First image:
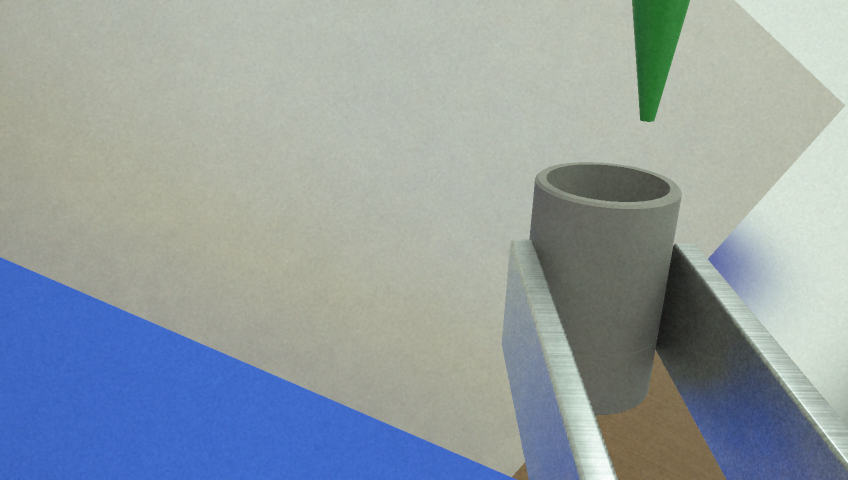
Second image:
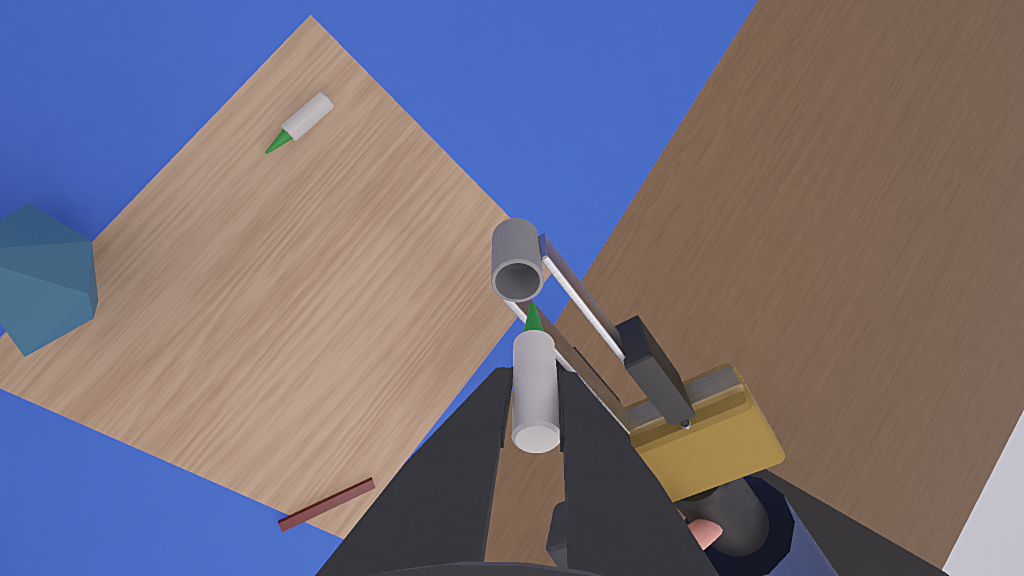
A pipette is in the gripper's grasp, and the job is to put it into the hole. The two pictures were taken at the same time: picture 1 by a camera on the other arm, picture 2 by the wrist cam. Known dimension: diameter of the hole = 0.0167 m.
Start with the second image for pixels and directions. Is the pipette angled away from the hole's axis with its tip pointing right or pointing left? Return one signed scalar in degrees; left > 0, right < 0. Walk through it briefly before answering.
Tip at (532, 304)
50 mm back along its center line: (536, 414)
If it were straight, that would be at (542, 414)
The difference has a component of 6.1 px left
At about 3.59 px/mm, that's 6.1 / 3.59 = 1.7 mm
Its rear end leans asin(1.7 / 50) = 2° that way, so its tip points right
Answer: -2

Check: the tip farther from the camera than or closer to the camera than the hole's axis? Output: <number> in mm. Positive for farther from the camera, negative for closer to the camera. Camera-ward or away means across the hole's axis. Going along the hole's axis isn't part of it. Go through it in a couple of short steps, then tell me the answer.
The second image: tip at (532, 304), hole at (517, 281)
The first image: tip at (647, 120), hole at (607, 181)
Let g be the gap along the axis, d the offset away from the second image's camera, and s the offset to the right in the second image
s ≈ 4.9 mm
In the second image it looks 8.4 mm out along the axis: 0.58 g + 0.82 d - 0.02 s = 8.4
In the first image it looks 8.2 mm out along the axis: 0.96 g - 0.28 d - 0.07 s = 8.2
Solving: g = 9.9 mm, d = 3.4 mm
Answer: 3.4

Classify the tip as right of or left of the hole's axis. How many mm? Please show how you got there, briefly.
Tip at (532, 304), hole at (517, 281)
Gap along the axis ≈ 9.9 mm
Pushed straight in, it lands at (531, 288)
Its miss has a component of 13.1 px right
Scale that way ≈ 2.68 px/mm
Offset = 13.1 / 2.68 = 4.9 mm
Answer: Right, 4.9 mm
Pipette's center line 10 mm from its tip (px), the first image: (656, 38)
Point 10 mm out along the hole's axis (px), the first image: (616, 109)
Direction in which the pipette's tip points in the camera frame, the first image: [0.00, 0.93, 0.37]
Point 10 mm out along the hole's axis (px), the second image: (518, 298)
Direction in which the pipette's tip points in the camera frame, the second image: [0.01, -0.59, 0.81]
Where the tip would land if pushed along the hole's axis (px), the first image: (636, 194)

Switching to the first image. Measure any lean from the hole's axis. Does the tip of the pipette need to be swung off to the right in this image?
No.

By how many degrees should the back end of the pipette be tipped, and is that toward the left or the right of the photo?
2°, toward the right.
